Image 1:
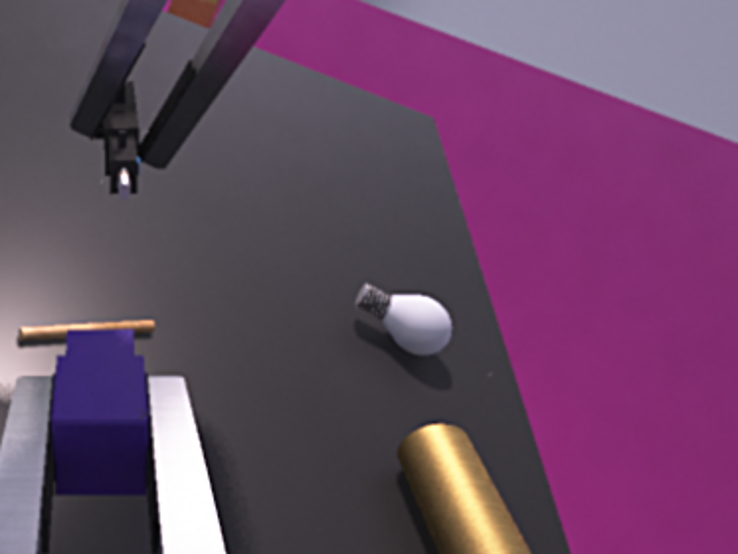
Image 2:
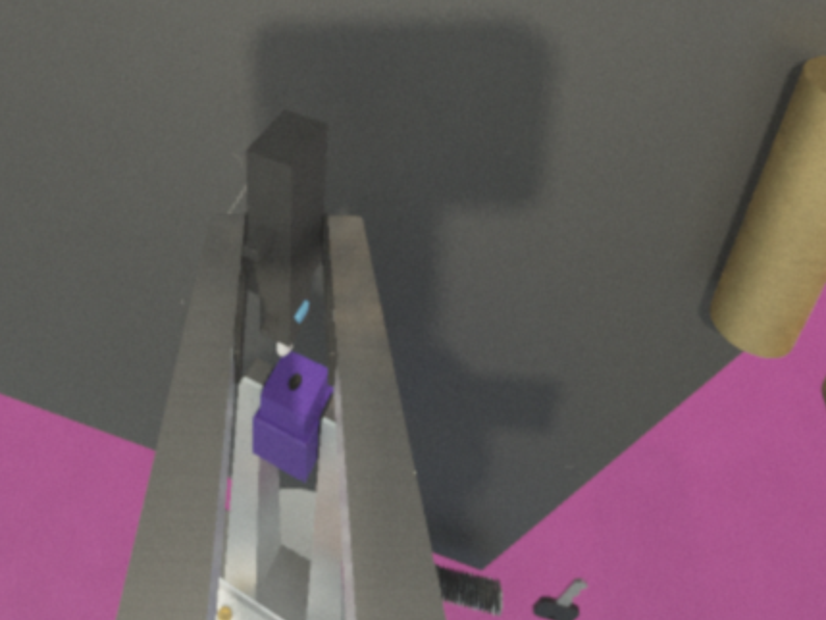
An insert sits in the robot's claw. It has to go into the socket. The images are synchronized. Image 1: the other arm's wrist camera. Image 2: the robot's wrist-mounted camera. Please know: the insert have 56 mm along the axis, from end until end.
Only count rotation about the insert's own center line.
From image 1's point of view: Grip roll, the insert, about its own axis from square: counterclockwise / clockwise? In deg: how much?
Counterclockwise, 28 deg
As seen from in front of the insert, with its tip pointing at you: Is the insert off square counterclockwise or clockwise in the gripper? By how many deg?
Counterclockwise, 28 deg
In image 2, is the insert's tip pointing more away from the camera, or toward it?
Away
